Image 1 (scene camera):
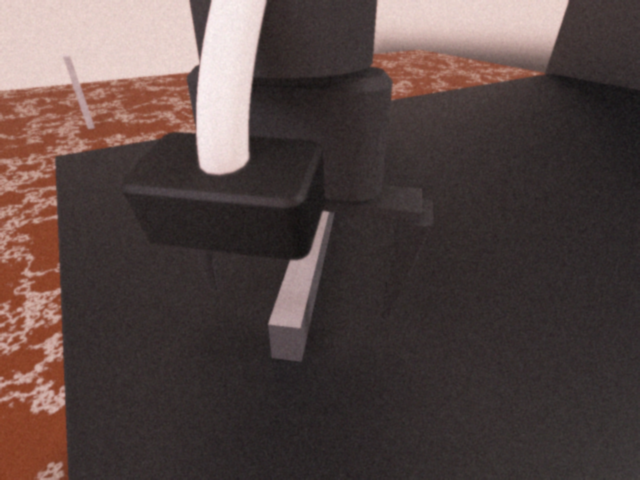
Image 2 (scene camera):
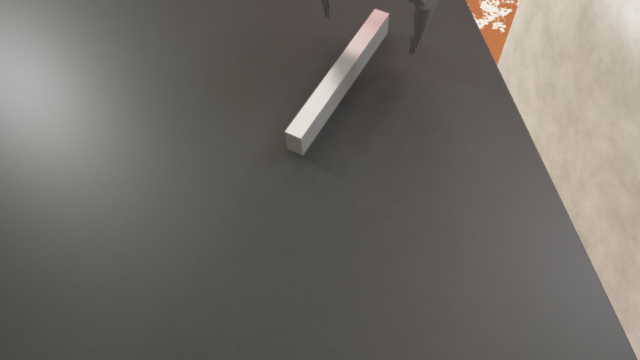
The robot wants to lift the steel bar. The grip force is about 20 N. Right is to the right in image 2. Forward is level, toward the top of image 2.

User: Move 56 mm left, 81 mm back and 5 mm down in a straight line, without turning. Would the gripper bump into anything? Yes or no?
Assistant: No
